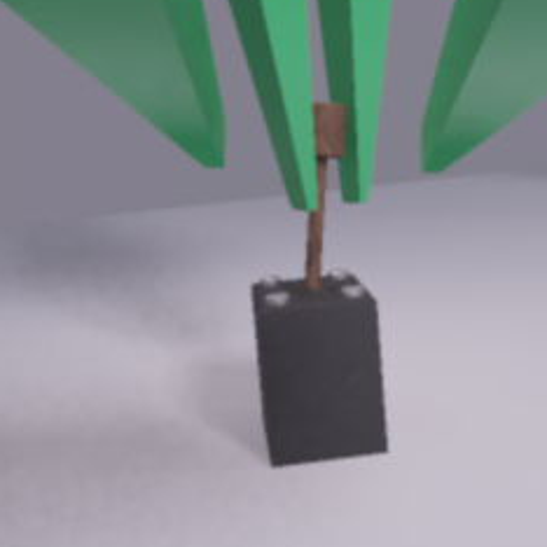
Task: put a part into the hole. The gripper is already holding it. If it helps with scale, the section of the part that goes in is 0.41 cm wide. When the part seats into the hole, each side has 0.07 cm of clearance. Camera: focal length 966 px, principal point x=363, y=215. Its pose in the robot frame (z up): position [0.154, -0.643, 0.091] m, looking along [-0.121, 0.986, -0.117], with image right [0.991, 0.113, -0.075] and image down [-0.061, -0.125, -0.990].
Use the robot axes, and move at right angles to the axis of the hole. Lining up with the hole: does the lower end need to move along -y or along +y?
+y
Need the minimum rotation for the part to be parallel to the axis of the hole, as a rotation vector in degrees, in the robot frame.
[7, -7, 0]
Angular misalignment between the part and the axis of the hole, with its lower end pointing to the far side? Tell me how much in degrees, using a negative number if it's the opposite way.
-6
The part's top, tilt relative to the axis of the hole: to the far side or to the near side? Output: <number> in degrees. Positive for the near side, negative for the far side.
-6
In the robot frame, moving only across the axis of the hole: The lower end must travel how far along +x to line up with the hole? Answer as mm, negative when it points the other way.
5.0
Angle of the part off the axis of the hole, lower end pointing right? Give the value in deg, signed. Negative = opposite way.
-8
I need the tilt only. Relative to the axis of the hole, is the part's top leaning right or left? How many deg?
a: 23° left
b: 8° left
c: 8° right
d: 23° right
c
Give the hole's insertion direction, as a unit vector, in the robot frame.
[0.00, 0.00, -1.00]
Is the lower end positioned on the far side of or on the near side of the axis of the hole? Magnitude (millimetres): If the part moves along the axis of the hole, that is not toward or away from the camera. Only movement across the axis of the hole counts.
Hard to tell from this view: somewhere between 20.0 mm to the near side and 6.0 mm to the near side. I'd look again from closer, or from another side.
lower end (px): x=311, y=289
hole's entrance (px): x=337, y=288
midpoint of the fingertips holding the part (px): x=330, y=206
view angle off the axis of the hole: 79°
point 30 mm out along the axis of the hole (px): x=328, y=177
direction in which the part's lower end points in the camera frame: [-0.06, 1.00, 0.01]
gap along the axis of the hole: 2.2 mm
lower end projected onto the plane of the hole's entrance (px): x=312, y=297
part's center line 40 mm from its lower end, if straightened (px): x=299, y=134
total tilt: 10°
